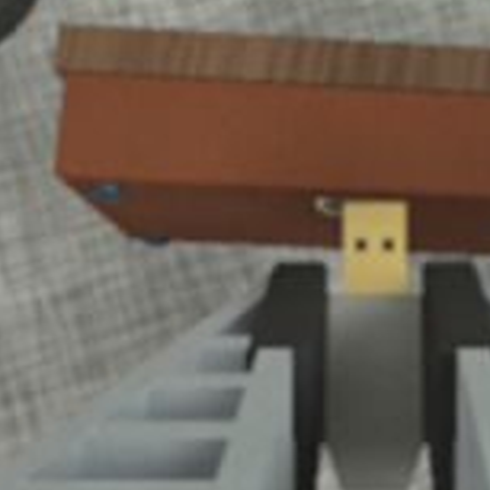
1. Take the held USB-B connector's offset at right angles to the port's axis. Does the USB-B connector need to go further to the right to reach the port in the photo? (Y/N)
N

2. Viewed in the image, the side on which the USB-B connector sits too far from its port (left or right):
Right

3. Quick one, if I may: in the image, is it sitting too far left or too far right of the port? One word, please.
right

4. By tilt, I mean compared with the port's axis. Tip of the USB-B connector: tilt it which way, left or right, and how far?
2° to the right

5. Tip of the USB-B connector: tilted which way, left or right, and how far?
2° to the left
